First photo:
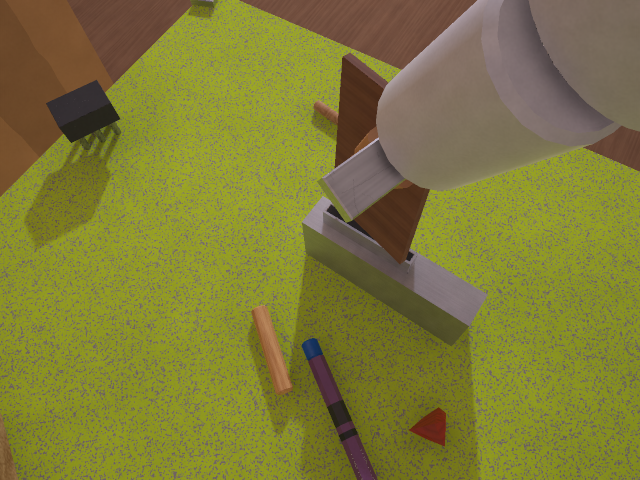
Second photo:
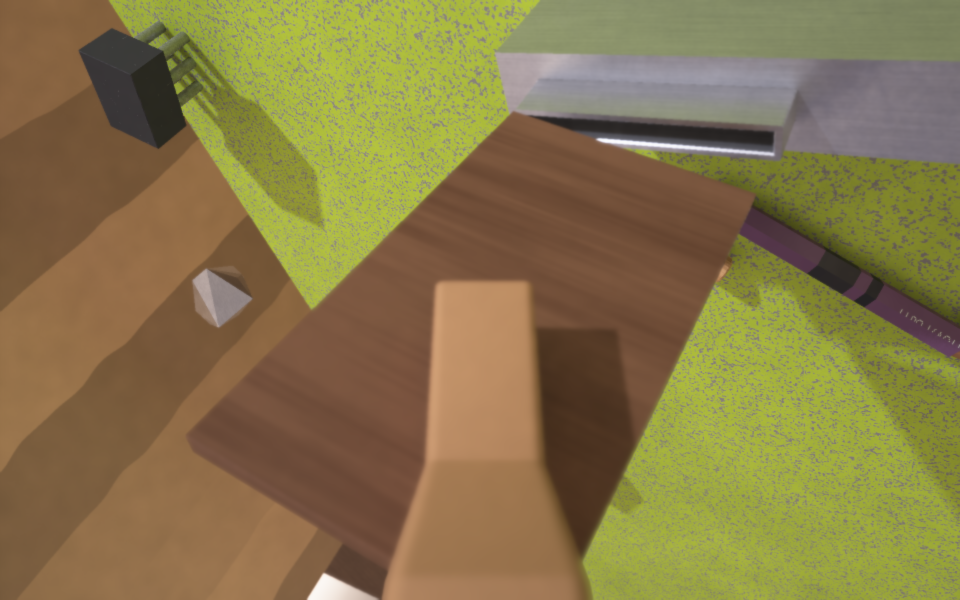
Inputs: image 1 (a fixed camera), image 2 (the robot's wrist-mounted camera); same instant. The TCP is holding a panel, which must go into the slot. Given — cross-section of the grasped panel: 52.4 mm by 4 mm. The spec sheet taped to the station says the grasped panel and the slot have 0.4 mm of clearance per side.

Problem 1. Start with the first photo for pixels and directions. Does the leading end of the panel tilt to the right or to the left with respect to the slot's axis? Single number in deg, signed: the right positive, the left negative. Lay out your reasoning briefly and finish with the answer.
Leading end at [367, 228]
10 mm back along its center line: [369, 218]
If it were straight, that would be at [368, 219]
The difference has a component of 0.6 px to the right
At about 1.97 px/mm, that's 0.6 / 1.97 = 0.3 mm
Its back end leans asin(0.3 / 10) = 2° that way, so its leading end points to the left
So: -2
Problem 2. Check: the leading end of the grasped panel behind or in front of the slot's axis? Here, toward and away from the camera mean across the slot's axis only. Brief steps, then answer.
The first photo: leading end at [367, 228], slot at [369, 231]
The second photo: leading end at [626, 157], slot at [637, 133]
Let g be the gap along the axis, d the offset away from the first photo's camera, and s the offset to the right in the first photo
s ≈ -1.0 mm
In the first photo it looks 1.7 mm out along the axis: 0.45 g + 0.9 d = 1.7
In the second photo it looks 5.2 mm out along the axis: 0.63 g - 0.44 d - 0.64 s = 5.2
Solving: g = 6.3 mm, d = -1.3 mm
So: in front
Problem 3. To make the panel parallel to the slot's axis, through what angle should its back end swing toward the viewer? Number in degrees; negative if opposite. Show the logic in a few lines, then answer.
If it were straight, the panel would be seen about 27° from end-on
It's seen about 33° from end-on
Its back end leans 33 - 27 = 6° away from the viewer, so its leading end points toward the viewer
So: 6
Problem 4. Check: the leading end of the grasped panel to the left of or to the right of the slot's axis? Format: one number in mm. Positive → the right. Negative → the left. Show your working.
Leading end at [367, 228], slot at [369, 231]
Gap along the axis ≈ 6.3 mm
Pushed straight in, it lands at [367, 233]
Its miss has a component of 1.9 px to the left
Scale that way ≈ 1.86 px/mm
Offset = 1.9 / 1.86 = 1.0 mm
So: -1.0
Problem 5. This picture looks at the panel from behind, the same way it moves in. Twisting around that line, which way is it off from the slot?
Clockwise.
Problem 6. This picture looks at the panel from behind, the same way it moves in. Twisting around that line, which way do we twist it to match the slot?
Counterclockwise.
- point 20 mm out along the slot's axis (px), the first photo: [371, 214]
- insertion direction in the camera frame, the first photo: [0.01, 0.43, 0.90]
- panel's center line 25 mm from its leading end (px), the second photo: [576, 226]
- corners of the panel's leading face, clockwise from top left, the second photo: [513, 110], [756, 193], [750, 209], [512, 126]
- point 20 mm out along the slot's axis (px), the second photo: [603, 193]
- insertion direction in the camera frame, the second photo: [0.45, -0.70, 0.55]
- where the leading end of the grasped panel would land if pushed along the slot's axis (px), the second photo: [636, 139]
